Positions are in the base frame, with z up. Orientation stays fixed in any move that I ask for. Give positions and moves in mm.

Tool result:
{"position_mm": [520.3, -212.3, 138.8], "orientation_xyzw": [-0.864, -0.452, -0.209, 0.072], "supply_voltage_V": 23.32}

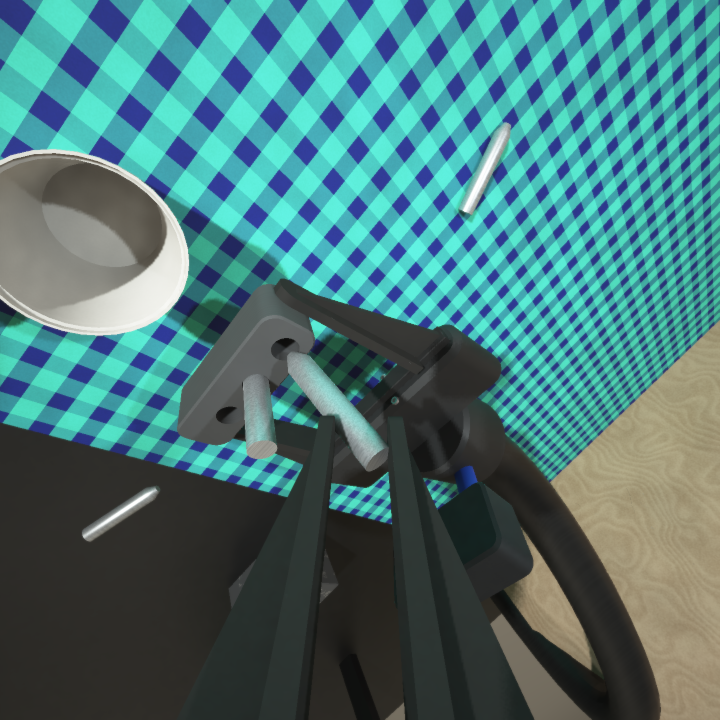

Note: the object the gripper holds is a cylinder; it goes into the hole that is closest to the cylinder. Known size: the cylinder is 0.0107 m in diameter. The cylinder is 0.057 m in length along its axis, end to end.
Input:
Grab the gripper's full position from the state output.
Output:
[520.3, -212.3, 138.8]
